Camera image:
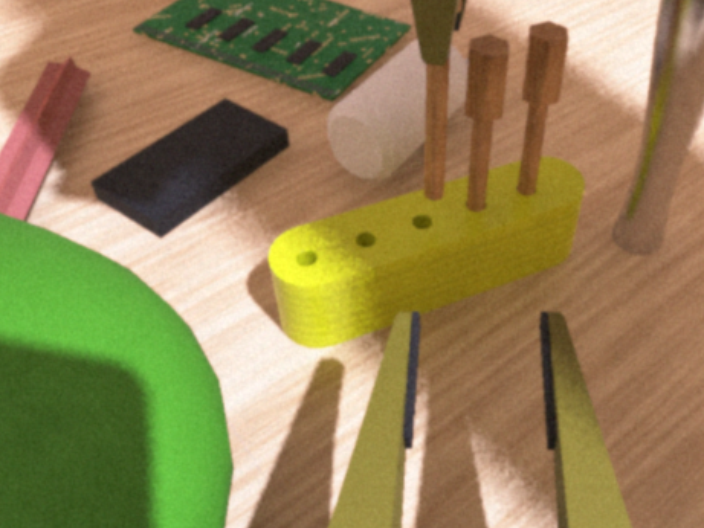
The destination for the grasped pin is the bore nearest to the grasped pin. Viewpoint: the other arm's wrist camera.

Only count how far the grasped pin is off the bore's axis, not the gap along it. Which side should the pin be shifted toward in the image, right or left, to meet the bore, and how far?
Left, 2.5 mm
